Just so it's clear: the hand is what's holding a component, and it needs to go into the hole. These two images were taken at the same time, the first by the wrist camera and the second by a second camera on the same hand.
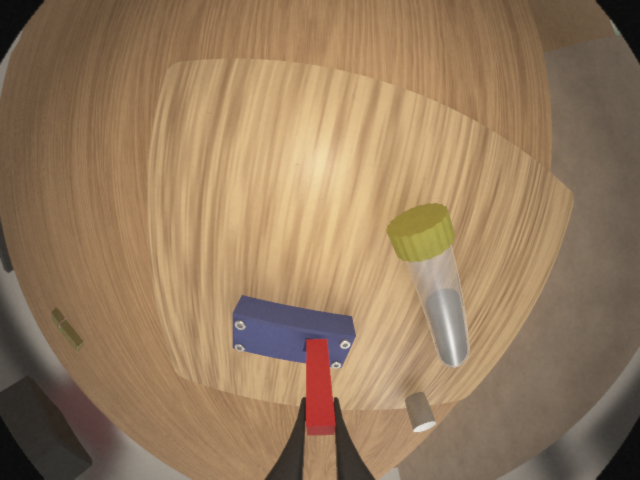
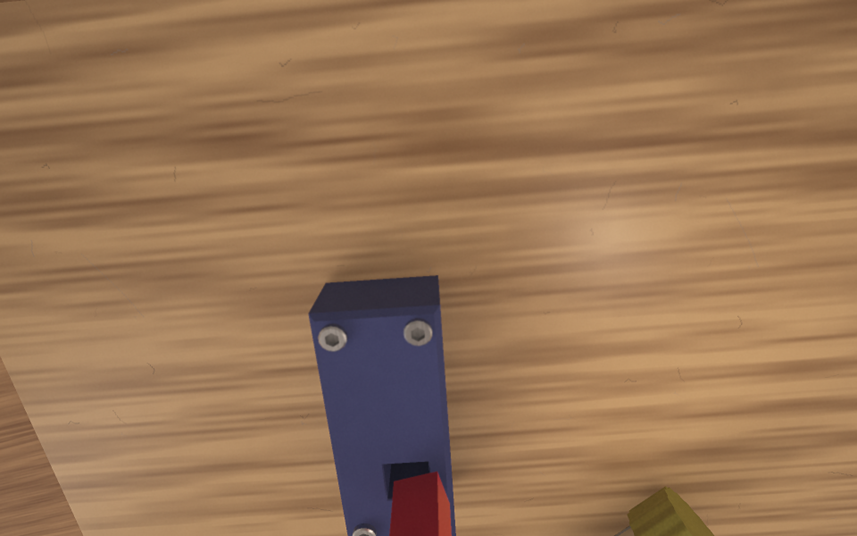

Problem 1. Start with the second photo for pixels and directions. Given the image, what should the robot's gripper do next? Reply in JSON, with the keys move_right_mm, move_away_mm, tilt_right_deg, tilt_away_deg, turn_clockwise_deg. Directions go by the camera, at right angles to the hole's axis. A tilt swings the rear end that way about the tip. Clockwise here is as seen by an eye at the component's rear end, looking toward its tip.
{"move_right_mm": -3.9, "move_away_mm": -0.4, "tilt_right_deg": 0, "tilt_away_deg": -2, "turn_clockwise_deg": 13}
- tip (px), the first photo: (316, 346)
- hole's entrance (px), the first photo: (314, 346)
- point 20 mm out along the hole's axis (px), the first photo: (313, 372)
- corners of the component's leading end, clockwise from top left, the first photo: (306, 339), (327, 338), (326, 352), (307, 352)
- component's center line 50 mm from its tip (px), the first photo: (320, 424)
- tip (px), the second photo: (422, 492)
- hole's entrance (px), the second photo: (407, 481)
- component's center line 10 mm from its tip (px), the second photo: (421, 526)
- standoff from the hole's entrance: 3.2 mm
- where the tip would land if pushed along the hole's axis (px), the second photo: (422, 483)
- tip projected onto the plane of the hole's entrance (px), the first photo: (316, 342)
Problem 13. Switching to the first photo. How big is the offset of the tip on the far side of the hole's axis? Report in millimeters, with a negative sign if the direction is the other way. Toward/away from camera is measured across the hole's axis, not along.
-3.6
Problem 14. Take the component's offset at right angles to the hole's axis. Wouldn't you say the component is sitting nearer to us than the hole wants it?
Yes
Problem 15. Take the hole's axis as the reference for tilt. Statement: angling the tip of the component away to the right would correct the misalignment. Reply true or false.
true
